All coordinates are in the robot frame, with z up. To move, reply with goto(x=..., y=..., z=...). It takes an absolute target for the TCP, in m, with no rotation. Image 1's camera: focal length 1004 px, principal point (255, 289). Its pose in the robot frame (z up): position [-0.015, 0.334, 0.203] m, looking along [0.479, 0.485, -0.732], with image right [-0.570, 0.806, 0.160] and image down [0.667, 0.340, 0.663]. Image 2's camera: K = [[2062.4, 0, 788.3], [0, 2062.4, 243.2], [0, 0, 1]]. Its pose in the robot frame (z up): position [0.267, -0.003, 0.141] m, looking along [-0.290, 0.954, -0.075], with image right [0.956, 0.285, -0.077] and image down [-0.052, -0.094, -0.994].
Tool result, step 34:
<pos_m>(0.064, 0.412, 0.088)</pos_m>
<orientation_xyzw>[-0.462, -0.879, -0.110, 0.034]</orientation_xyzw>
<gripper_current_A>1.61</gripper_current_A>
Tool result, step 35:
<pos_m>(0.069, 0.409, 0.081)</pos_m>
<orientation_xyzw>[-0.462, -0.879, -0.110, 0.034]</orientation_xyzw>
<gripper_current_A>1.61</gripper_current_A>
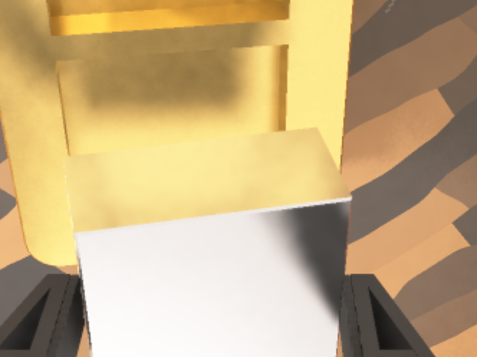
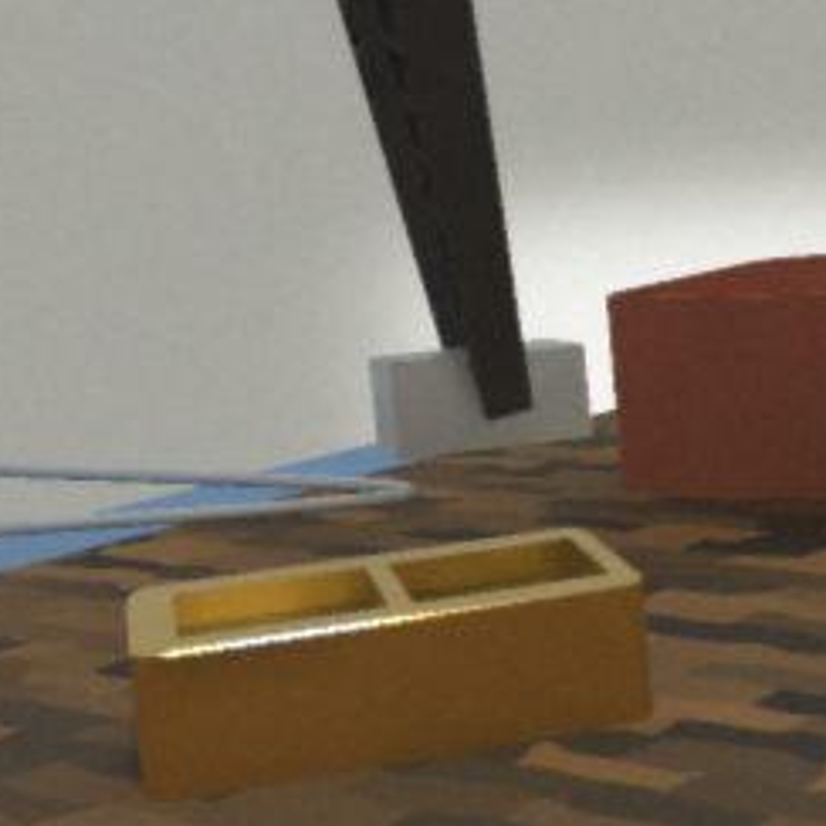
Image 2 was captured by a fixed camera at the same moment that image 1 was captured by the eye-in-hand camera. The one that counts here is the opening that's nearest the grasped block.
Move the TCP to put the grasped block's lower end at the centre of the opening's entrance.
goto(x=0.069, y=0.409, z=0.052)
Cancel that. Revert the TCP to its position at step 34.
goto(x=0.064, y=0.412, z=0.088)
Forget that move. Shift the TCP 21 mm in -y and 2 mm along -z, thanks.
goto(x=0.069, y=0.388, z=0.079)
